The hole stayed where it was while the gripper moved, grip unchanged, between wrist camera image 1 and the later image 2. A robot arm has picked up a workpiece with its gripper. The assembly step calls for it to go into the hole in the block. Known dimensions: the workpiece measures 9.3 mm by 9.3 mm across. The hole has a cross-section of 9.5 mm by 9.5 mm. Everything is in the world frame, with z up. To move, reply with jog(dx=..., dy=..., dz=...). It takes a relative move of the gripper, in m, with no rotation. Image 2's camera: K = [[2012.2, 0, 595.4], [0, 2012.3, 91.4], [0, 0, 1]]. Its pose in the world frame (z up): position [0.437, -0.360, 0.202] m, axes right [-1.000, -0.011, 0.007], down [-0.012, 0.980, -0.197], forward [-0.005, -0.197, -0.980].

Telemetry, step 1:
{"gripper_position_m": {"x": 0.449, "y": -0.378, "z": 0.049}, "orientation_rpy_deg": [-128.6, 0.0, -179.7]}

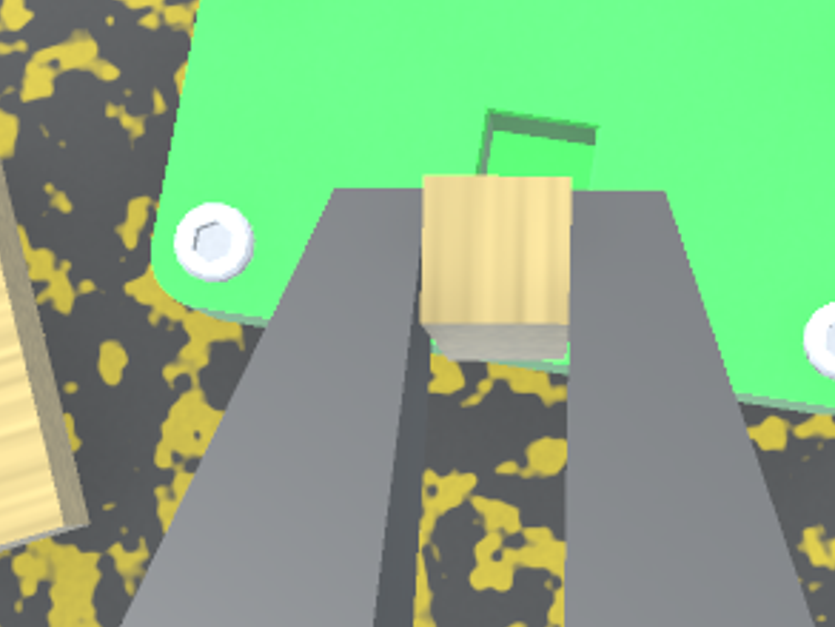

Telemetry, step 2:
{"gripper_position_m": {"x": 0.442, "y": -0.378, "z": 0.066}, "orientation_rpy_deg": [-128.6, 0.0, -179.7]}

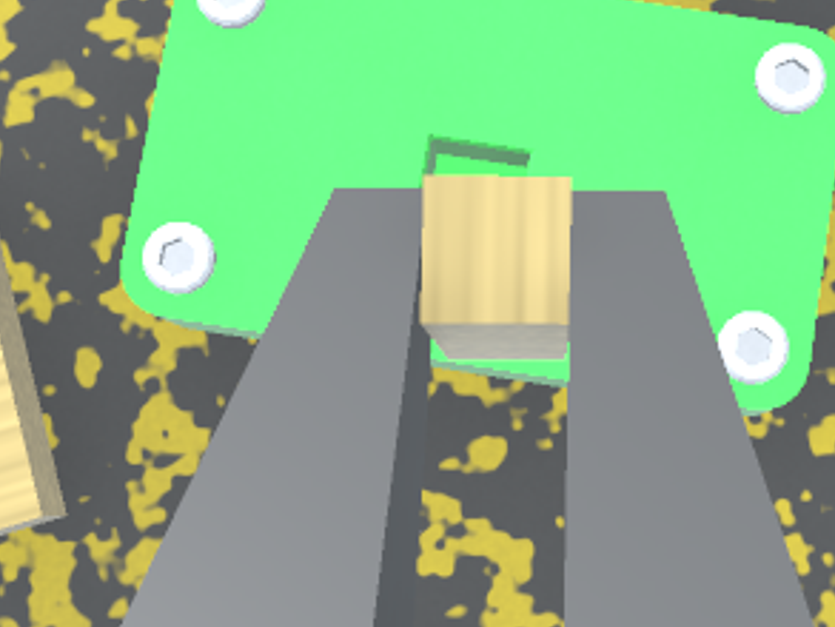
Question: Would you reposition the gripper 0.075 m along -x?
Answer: jog(dx=-0.075, dy=0.000, dz=0.000)
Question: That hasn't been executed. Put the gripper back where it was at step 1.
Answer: jog(dx=0.007, dy=0.000, dz=-0.017)
